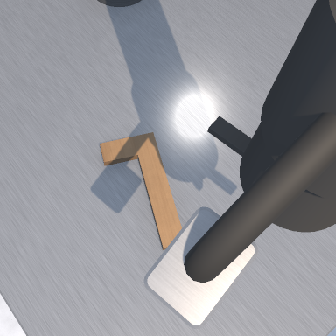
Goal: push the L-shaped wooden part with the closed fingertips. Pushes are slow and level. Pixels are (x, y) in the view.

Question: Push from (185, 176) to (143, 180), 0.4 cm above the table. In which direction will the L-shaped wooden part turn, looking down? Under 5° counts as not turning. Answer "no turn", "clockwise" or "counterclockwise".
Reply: no turn

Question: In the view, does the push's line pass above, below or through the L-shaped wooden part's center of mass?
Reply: Through it

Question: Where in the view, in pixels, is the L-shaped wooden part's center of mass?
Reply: (148, 179)

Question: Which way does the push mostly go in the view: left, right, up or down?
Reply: left
